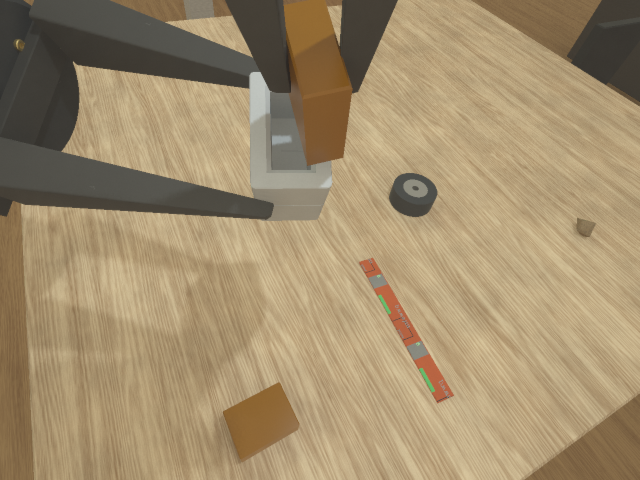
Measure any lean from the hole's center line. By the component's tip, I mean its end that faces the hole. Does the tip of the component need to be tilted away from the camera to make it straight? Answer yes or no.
yes
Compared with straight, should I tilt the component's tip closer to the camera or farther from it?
Farther from the camera.
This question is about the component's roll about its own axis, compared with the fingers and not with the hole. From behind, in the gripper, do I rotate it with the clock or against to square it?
with
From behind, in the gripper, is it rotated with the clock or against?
against
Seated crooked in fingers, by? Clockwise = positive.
-15°
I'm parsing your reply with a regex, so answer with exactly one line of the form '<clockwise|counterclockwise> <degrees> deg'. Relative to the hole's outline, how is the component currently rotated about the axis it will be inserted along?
counterclockwise 11 deg
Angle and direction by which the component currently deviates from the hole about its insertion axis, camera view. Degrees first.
11° counterclockwise
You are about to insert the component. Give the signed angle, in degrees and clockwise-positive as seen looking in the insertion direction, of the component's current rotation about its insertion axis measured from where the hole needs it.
-11°
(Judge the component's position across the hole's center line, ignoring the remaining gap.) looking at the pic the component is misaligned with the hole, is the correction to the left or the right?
to the left
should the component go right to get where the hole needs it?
no
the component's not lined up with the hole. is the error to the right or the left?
to the right
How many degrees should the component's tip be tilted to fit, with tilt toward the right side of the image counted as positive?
-6°
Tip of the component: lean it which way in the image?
Left
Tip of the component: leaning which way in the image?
Right
